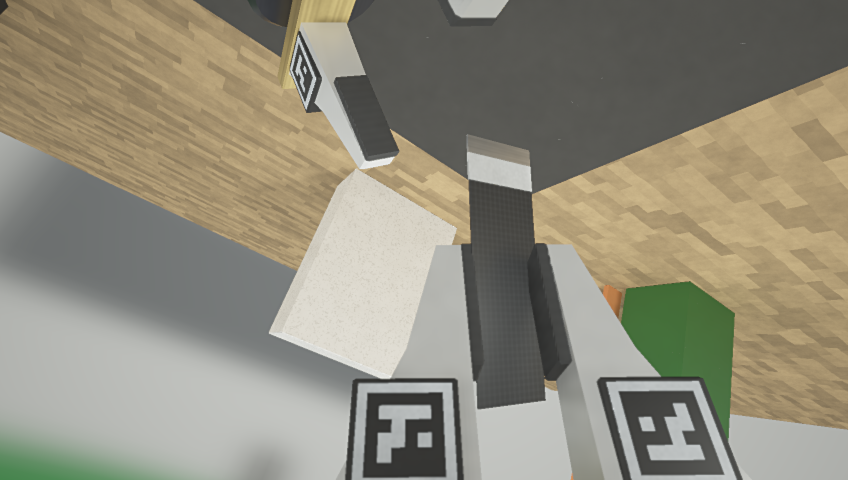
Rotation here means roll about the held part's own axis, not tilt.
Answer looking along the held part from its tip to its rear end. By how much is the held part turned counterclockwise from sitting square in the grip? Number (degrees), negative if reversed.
30
